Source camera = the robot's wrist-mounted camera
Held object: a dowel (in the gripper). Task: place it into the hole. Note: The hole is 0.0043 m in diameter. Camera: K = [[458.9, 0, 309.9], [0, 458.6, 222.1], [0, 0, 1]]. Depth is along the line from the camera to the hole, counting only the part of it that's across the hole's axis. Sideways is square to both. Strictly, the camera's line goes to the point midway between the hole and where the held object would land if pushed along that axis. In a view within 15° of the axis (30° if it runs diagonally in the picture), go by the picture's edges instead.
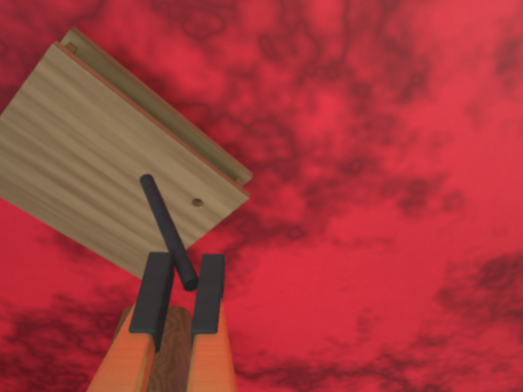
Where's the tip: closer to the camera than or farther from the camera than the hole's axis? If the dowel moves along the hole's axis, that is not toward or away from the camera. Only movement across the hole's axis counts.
closer
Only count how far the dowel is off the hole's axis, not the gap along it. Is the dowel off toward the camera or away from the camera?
toward the camera
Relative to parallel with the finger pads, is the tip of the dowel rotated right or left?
left
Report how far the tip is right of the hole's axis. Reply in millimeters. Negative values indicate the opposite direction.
-18.3
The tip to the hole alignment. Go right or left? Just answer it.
right
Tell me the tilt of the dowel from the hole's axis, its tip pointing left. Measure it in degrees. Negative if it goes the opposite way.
+26
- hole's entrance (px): (197,203)
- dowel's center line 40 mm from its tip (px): (185,269)
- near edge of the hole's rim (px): (198,199)
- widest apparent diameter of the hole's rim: 11 px
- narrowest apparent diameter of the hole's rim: 8 px
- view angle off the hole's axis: 39 degrees
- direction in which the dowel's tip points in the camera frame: [-0.47, -0.61, 0.64]
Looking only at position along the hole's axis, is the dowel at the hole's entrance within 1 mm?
no
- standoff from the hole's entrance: 30.0 mm
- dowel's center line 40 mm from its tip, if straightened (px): (102,276)
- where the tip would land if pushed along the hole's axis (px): (168,131)
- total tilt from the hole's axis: 27 degrees
